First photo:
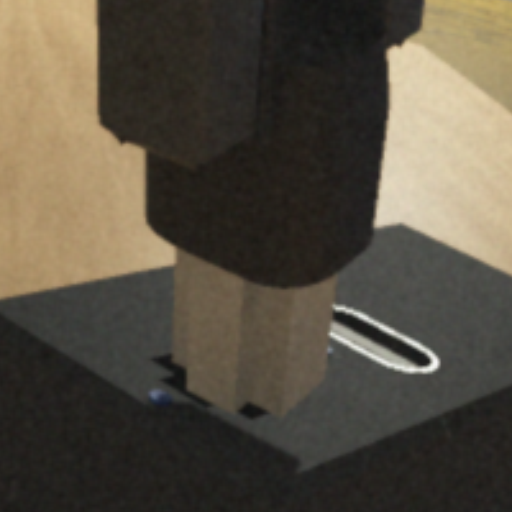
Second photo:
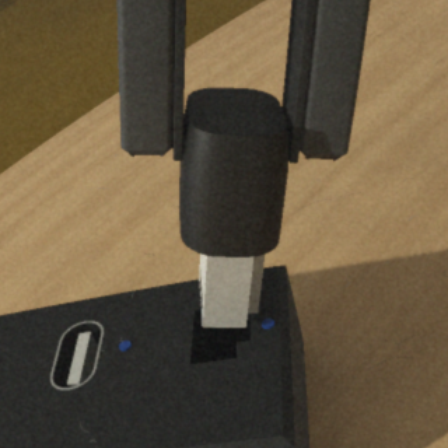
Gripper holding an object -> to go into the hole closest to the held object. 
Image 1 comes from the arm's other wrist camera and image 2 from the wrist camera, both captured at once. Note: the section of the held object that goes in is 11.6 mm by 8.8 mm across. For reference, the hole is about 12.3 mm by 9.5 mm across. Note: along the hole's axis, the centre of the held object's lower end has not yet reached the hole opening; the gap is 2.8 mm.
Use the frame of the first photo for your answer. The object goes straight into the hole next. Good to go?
Not yet. Swing the object's upper end 7.8° right and 15.9° farther from the camera, pivoting on its lower end. Twist it 6.0° clockwise, as seen from its upper end. Move the object 2 mm left and 3 mm farther from the camera. Then slide it straight in.
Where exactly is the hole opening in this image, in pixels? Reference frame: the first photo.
(224, 380)
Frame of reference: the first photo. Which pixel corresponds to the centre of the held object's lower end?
(247, 372)
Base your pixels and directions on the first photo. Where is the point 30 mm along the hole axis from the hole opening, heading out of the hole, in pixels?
(303, 59)
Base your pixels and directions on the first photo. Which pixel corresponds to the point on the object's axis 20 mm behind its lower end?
(262, 174)
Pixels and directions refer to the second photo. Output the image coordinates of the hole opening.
(214, 332)
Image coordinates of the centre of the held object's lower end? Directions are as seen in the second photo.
(221, 303)
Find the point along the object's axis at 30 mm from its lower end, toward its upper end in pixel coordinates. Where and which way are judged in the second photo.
(234, 132)
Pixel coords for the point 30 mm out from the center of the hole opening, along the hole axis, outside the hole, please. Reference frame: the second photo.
(157, 174)
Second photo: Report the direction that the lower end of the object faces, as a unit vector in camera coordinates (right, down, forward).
[0.00, 0.72, 0.69]
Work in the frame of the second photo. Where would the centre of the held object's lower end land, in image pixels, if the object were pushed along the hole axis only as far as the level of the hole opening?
(225, 316)
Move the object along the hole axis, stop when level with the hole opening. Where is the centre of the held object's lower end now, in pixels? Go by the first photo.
(240, 400)
